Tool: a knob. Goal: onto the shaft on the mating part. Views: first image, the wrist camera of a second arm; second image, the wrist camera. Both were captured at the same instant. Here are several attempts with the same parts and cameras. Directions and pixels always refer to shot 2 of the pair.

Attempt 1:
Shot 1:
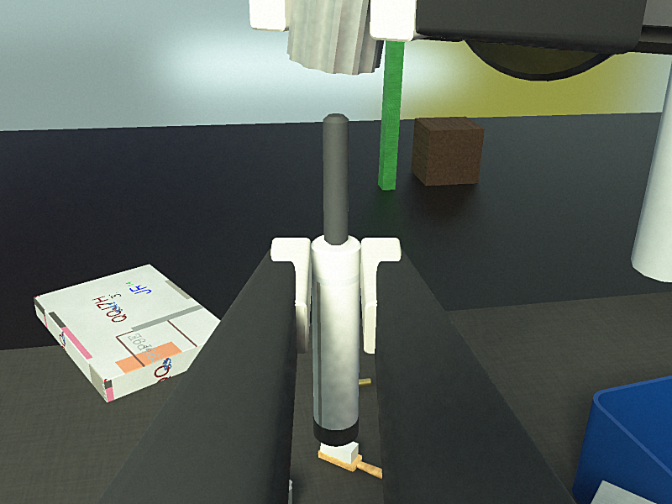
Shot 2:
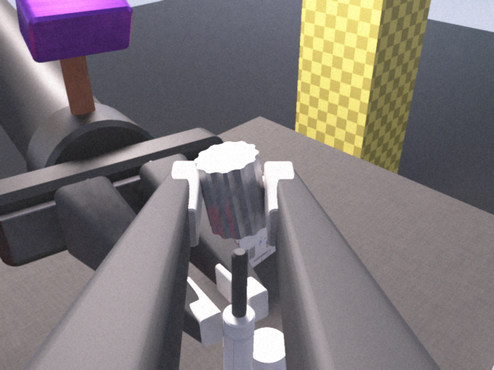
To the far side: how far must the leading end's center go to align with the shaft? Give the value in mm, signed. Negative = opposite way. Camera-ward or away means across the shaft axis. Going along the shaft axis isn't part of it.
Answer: -1.1

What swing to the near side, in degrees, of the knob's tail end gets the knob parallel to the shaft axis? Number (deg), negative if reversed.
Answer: +2

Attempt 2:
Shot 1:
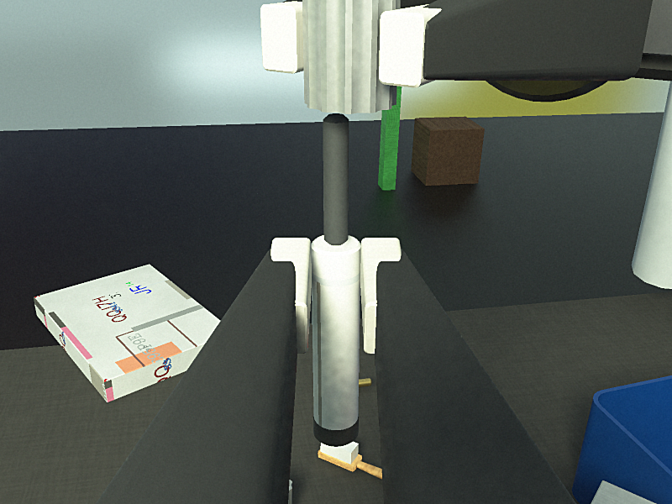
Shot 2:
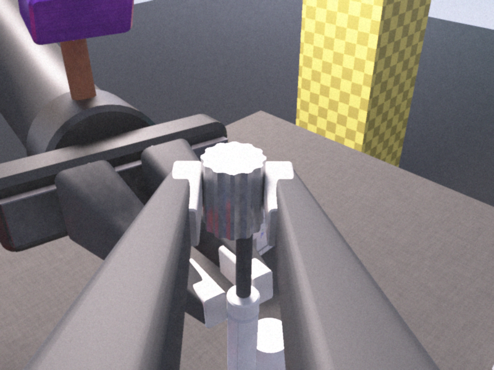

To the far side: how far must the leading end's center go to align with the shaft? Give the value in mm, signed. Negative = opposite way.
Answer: -0.1

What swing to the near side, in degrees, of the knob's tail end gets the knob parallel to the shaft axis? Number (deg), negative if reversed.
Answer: 0
